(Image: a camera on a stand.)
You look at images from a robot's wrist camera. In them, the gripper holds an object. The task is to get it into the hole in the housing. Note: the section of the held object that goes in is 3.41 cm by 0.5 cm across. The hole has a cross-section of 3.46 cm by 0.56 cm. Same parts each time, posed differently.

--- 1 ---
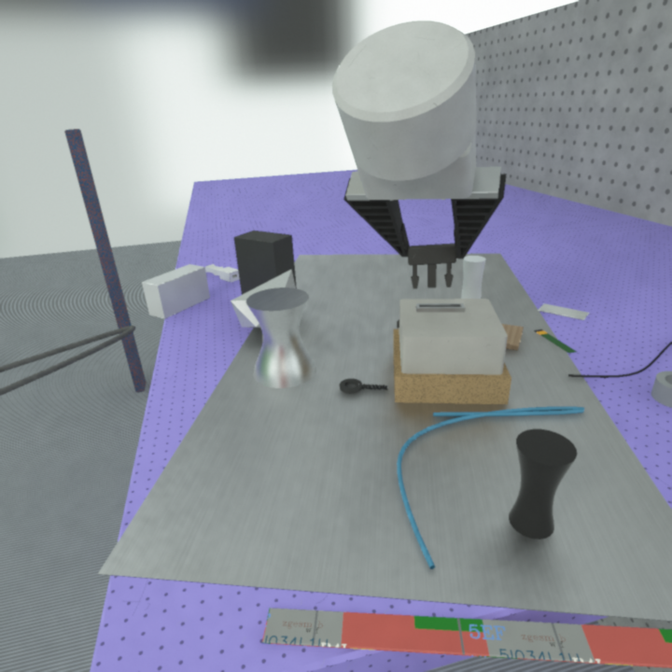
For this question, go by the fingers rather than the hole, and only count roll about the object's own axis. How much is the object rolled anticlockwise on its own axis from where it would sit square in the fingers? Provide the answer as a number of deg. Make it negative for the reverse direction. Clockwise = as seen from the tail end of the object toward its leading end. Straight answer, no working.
16
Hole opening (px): (440, 305)
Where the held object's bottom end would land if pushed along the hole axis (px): (430, 303)

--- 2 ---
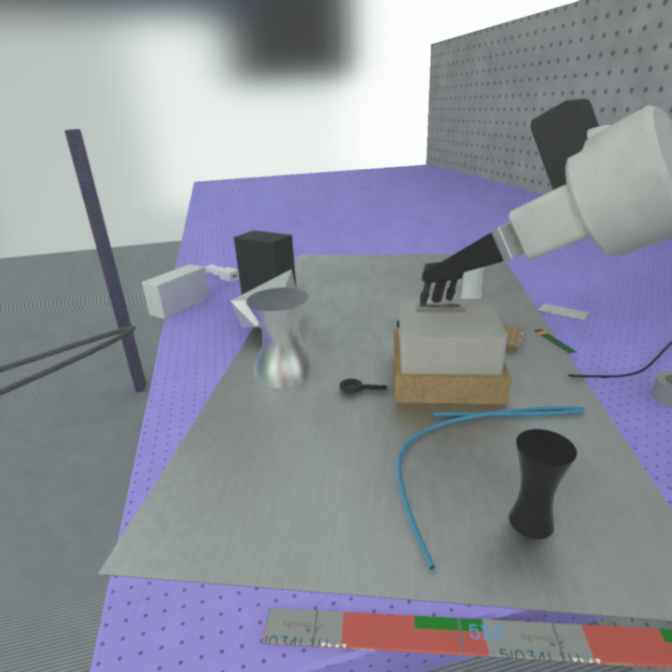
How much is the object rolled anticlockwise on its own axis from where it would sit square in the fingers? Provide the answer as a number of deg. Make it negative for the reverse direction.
-21
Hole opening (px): (440, 305)
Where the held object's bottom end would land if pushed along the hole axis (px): (435, 304)

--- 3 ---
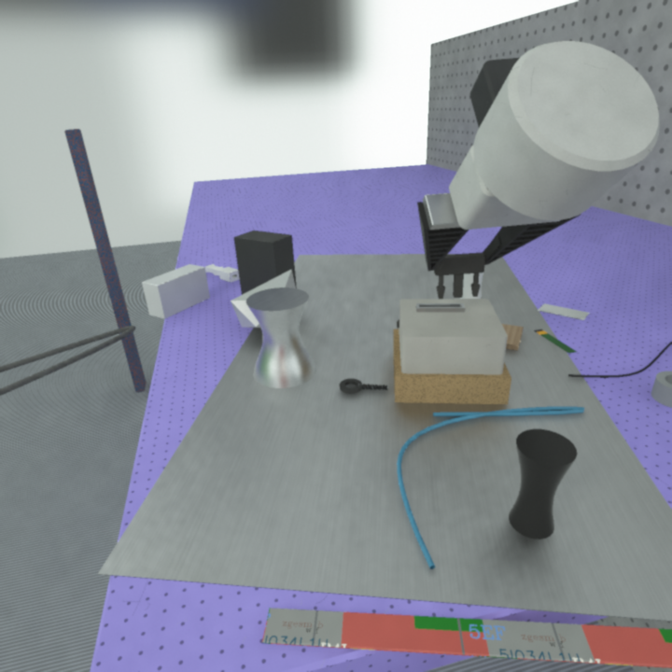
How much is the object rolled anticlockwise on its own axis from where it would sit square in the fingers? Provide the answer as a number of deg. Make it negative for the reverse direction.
-13
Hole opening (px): (440, 305)
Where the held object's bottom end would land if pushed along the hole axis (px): (456, 308)

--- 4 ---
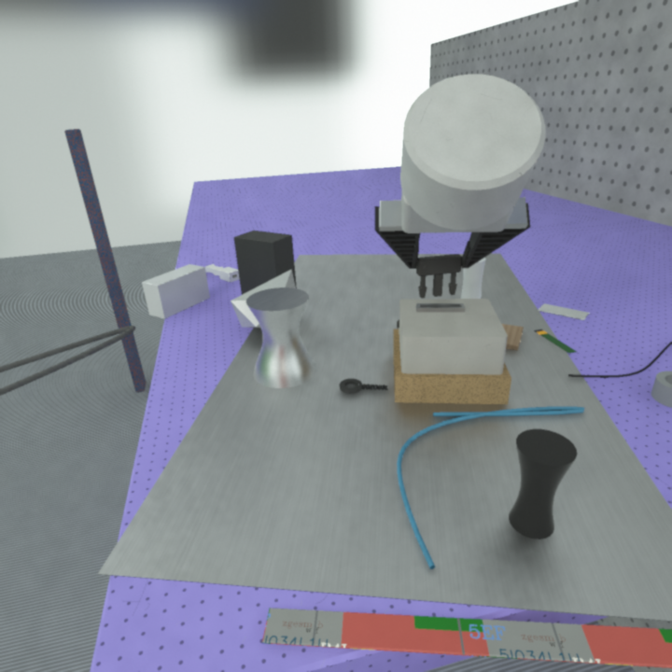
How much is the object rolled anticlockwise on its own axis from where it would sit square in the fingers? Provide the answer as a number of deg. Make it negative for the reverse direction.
15
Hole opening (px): (440, 305)
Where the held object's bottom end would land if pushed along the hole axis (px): (437, 295)

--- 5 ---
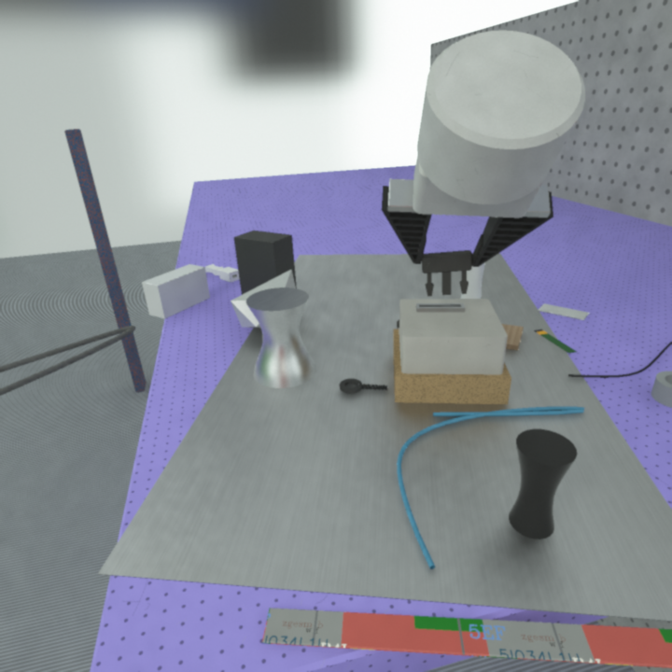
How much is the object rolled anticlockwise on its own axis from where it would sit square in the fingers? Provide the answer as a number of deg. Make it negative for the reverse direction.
0
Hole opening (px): (440, 305)
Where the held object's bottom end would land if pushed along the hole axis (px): (445, 306)

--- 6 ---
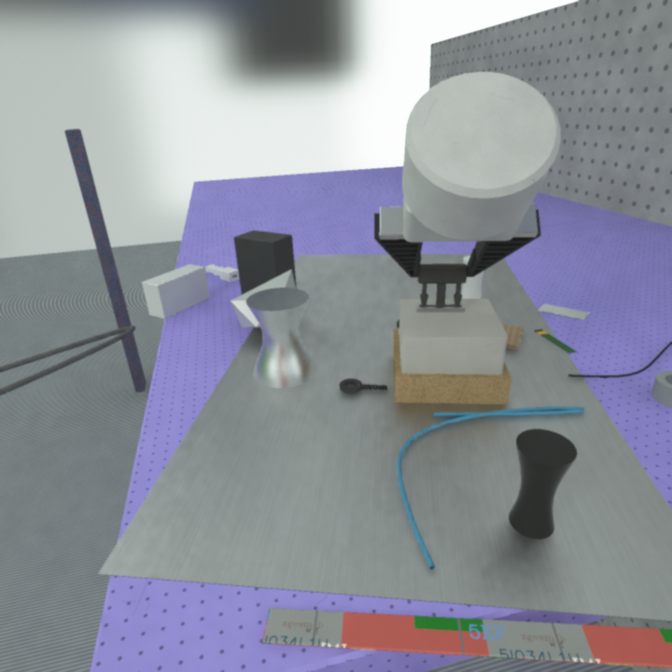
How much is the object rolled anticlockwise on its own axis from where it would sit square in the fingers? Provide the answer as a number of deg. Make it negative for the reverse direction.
0
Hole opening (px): (440, 305)
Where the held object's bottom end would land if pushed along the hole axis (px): (440, 305)

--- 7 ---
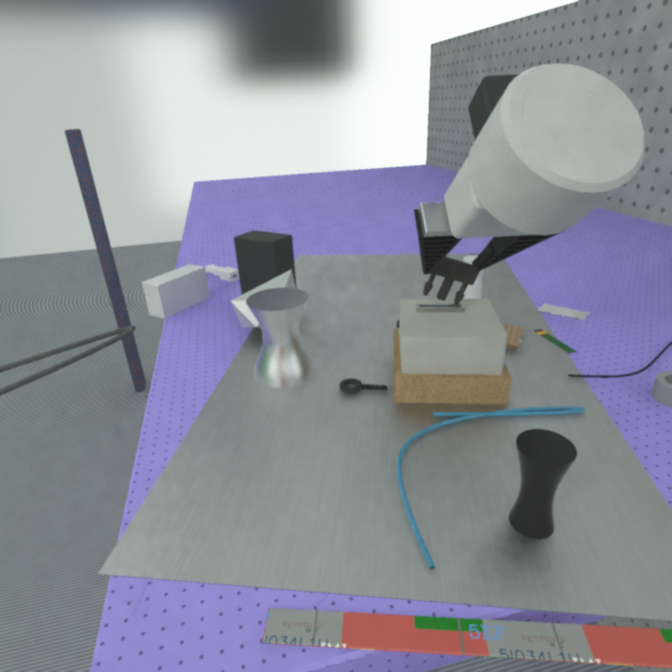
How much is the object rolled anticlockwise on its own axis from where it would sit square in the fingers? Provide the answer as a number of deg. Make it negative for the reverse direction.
-16
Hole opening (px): (440, 305)
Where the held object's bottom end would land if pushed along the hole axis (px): (440, 304)

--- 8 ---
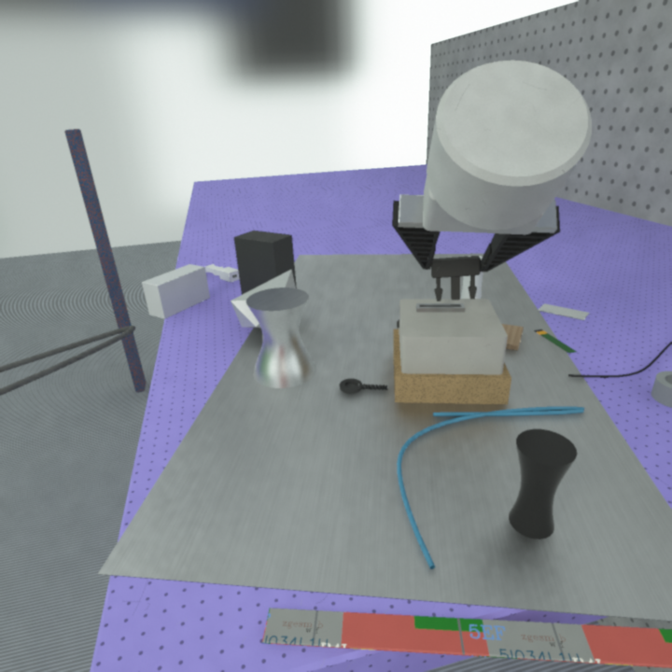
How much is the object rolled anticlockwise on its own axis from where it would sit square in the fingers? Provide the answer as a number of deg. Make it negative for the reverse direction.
0
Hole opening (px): (440, 305)
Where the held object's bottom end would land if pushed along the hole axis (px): (455, 304)
